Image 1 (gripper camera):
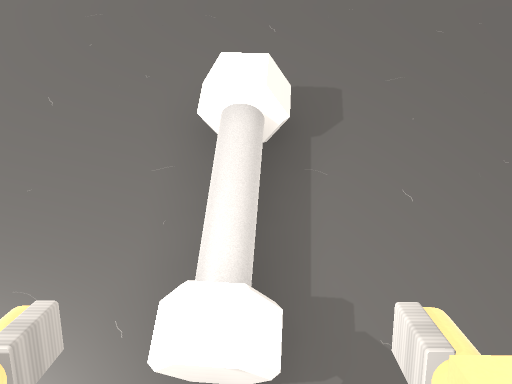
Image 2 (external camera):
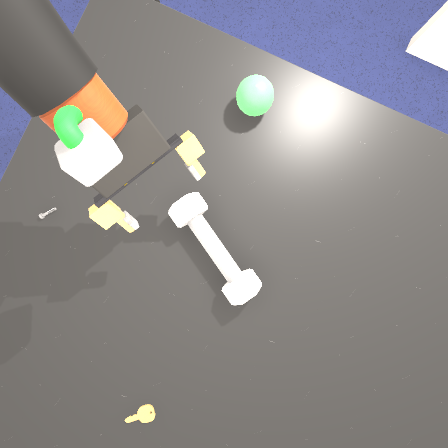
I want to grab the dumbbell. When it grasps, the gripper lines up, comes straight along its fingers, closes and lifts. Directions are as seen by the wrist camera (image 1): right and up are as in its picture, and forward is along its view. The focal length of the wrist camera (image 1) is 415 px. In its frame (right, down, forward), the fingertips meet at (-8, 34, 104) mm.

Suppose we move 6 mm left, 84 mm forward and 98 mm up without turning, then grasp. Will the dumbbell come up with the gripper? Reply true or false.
false

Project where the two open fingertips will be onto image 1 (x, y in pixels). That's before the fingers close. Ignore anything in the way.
(134, 50) and (317, 48)

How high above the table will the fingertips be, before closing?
68 mm

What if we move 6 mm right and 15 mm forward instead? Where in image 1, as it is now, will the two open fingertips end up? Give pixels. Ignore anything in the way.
(107, 309) and (398, 310)

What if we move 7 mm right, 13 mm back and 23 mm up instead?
(65, 242) and (444, 242)

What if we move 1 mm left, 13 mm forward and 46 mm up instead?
(78, 148) and (373, 147)

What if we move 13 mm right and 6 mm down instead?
(112, 348) and (443, 350)
